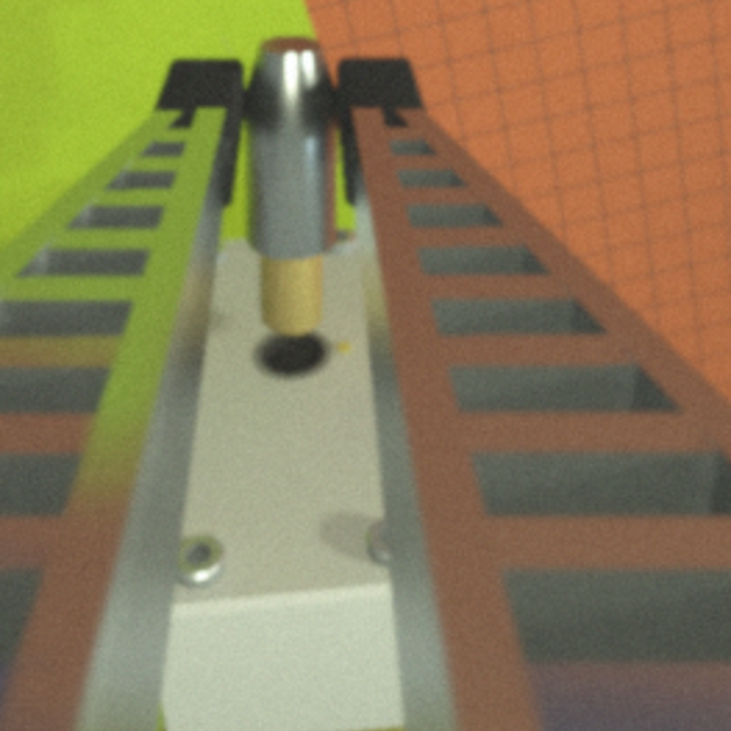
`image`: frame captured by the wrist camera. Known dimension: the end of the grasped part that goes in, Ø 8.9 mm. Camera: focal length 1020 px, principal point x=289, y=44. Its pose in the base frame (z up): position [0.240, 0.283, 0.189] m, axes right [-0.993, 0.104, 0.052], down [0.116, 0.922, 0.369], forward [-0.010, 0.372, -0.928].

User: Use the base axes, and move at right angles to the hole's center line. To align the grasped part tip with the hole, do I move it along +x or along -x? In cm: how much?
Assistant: 0.0 cm
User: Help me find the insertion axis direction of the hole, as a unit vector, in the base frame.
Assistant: [0.03, 1.00, 0.00]
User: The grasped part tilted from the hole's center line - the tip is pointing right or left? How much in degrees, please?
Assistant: left, 4°
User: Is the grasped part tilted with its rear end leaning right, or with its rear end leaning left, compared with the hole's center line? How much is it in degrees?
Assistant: right, 4°
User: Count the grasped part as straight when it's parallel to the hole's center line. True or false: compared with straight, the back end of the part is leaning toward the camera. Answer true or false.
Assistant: false
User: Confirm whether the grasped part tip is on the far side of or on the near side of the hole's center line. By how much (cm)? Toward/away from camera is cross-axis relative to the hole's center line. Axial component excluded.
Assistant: far side, 0.1 cm
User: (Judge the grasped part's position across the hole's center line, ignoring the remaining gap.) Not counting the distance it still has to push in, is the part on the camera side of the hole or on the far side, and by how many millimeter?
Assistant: On the far side, 1 mm.
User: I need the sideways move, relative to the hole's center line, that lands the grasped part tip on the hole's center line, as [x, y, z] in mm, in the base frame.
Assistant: [0.3, 0.0, 1.3]
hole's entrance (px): x=292, y=353
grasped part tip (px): x=291, y=324
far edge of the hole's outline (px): x=290, y=332
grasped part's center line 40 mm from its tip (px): x=290, y=61
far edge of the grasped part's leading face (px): x=290, y=312
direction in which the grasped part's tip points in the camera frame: [0.00, 0.95, 0.31]
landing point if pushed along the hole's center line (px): x=293, y=347
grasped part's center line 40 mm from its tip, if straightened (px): x=269, y=69
